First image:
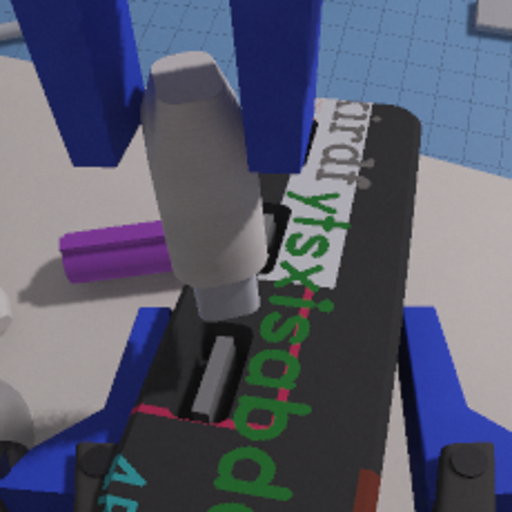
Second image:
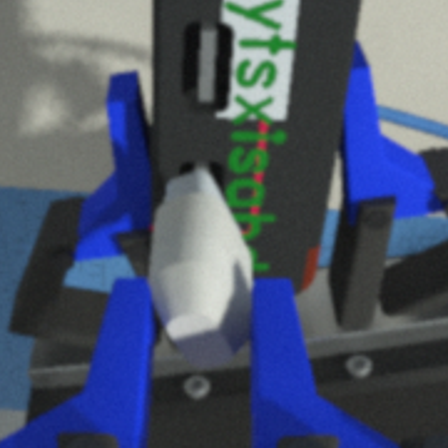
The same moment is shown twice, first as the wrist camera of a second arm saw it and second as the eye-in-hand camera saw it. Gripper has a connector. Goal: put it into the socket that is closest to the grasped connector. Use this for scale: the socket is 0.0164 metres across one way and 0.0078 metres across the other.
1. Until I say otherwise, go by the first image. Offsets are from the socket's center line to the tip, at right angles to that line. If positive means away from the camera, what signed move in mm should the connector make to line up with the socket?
-6 mm
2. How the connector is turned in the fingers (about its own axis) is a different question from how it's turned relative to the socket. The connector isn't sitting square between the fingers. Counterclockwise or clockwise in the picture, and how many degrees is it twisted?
Counterclockwise, 23°
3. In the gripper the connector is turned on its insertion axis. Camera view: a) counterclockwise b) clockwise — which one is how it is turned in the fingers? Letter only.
a
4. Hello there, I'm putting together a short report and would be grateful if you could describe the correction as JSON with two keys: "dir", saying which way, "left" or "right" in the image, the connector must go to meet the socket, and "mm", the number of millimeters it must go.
{"dir": "left", "mm": 3}
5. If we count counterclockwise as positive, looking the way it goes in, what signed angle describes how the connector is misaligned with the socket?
26°
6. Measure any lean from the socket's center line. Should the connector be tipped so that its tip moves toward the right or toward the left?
Its tip should move toward the left.
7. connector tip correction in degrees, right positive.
-2
